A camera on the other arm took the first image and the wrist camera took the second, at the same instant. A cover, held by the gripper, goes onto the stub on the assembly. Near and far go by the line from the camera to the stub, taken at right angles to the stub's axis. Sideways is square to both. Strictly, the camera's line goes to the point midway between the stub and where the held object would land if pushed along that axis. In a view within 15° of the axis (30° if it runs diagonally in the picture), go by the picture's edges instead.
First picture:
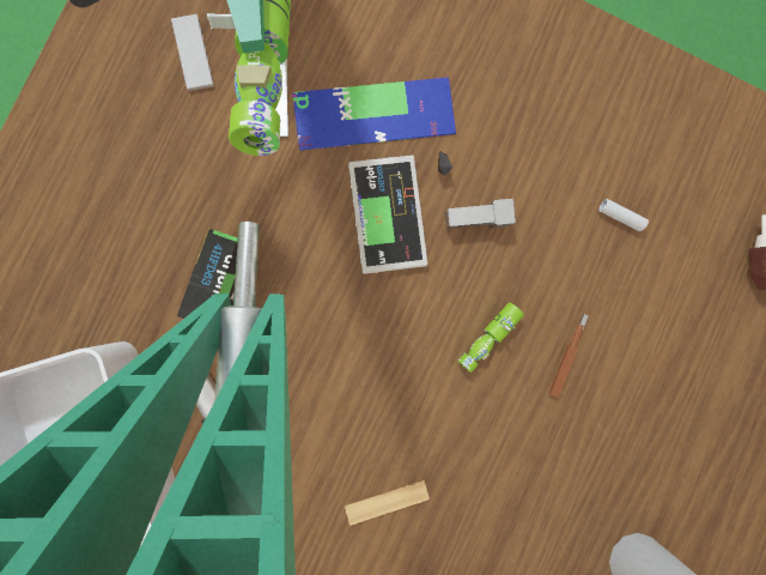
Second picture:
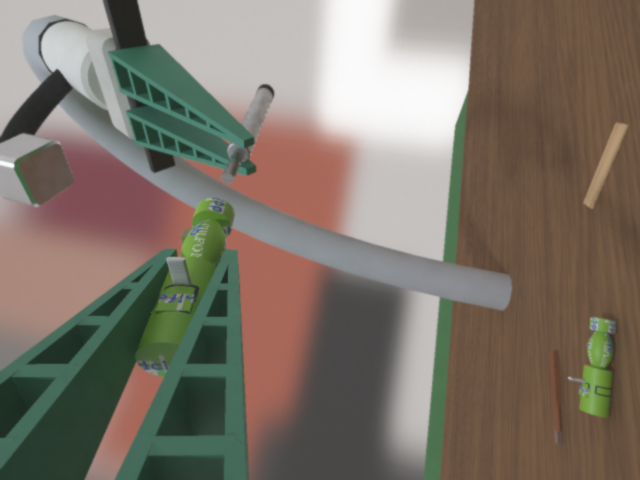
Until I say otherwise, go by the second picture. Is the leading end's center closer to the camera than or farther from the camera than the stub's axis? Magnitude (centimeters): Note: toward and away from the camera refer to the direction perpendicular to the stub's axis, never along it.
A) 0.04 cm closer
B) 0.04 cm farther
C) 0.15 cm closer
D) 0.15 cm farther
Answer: C
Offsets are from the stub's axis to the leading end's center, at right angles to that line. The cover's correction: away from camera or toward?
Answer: Away from the camera.
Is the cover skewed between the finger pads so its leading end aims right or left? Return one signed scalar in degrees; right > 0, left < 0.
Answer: 0
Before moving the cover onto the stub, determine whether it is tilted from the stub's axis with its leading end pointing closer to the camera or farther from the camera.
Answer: Farther
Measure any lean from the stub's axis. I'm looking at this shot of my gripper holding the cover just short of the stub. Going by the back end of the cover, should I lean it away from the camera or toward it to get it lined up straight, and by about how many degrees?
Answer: Away from the camera, 2°
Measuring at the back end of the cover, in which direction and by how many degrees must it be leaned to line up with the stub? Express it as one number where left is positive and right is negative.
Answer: +3°
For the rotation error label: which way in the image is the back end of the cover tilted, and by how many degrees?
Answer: Right, 3°
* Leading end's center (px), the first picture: [254, 142]
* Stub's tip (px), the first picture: [249, 225]
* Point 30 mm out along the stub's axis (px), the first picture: [256, 123]
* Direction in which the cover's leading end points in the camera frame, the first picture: [0.02, 0.96, -0.28]
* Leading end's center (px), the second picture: [216, 212]
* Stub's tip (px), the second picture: [227, 178]
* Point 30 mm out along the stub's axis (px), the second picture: [207, 221]
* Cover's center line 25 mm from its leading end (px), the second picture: [201, 258]
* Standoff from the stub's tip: 2.52 cm
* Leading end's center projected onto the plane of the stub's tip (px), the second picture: [231, 177]
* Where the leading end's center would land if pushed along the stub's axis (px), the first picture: [248, 227]
